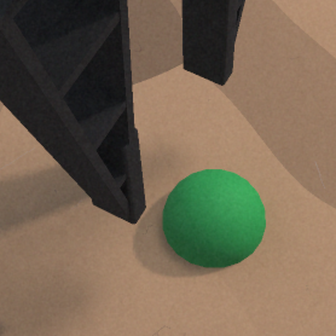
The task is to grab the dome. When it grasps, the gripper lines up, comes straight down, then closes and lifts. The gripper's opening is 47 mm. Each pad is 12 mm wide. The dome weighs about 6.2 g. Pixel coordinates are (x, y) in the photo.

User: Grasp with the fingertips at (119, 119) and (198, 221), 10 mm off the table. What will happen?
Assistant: A finger hits the dome on the way in.
